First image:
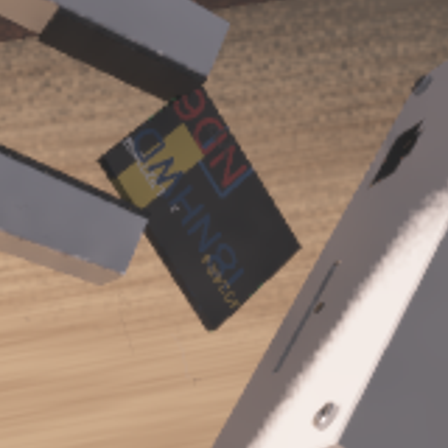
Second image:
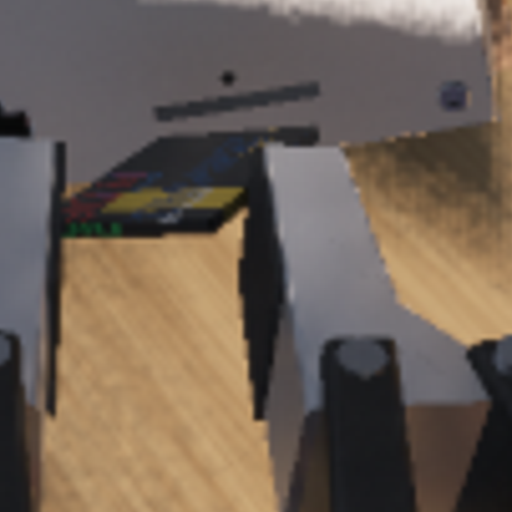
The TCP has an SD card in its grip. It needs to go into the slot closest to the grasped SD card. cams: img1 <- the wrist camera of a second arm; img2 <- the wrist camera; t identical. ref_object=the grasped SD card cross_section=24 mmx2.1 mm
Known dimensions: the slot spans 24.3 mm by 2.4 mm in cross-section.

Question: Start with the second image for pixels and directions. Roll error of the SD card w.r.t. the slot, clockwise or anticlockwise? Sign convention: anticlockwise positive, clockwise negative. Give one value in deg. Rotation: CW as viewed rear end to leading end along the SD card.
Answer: 1

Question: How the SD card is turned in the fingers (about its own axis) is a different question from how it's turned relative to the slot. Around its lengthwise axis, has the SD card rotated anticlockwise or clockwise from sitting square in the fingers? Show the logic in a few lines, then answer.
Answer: Across its leading end, its midline runs from [236, 130] to [239, 145]
Square in the fingers, that would run from [238, 130] to [237, 144]
So it's rolled about 17° anticlockwise
Final answer: anticlockwise

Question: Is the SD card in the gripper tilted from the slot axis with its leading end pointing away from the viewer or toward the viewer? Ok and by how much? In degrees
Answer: 3° away

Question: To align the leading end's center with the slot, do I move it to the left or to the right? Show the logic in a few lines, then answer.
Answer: Leading end at [238, 137], slot at [235, 102]
Gap along the axis ≈ 9.3 mm
Pushed straight in, it lands at [248, 106]
Its miss has a component of 13.0 px to the right
Scale that way ≈ 7.06 px/mm
Offset = 13.0 / 7.06 = 1.8 mm
Final answer: left

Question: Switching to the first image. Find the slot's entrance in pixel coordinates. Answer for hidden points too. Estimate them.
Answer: [306, 315]

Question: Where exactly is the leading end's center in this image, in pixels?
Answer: [256, 289]

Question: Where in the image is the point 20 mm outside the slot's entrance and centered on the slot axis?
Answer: [212, 238]

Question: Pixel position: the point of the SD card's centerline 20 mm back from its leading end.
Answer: [190, 184]

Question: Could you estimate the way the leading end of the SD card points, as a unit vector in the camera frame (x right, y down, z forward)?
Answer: [0.49, 0.81, 0.32]

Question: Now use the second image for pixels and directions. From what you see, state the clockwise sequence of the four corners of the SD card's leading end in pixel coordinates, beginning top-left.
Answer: [160, 135], [317, 124], [320, 139], [163, 149]

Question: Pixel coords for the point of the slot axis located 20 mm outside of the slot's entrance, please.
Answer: [211, 174]

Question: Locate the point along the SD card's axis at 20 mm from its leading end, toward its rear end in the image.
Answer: [168, 191]

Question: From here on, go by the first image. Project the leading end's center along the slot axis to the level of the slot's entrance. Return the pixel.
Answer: [299, 324]

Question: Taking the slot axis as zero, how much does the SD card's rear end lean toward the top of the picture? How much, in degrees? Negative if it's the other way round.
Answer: 18

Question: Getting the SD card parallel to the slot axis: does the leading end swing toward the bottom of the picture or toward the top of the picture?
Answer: up
